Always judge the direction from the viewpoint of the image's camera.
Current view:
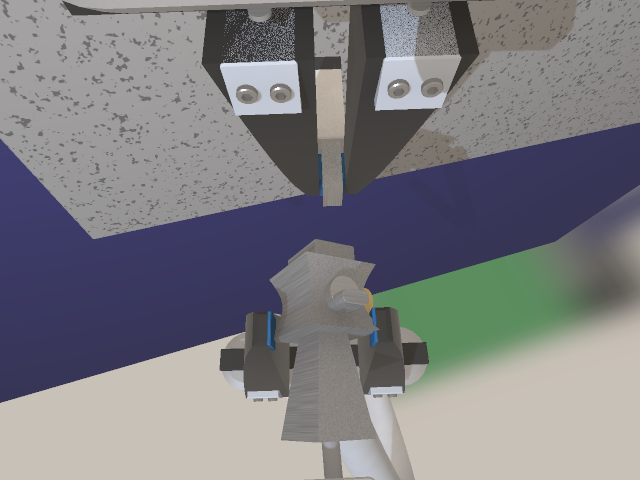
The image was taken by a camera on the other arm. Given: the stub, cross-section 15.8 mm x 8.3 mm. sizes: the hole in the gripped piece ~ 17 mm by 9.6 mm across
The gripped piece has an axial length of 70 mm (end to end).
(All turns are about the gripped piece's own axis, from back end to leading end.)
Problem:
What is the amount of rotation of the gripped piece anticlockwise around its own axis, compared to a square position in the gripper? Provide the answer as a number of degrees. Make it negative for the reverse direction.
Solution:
-30

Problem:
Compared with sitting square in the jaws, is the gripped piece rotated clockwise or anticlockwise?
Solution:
clockwise
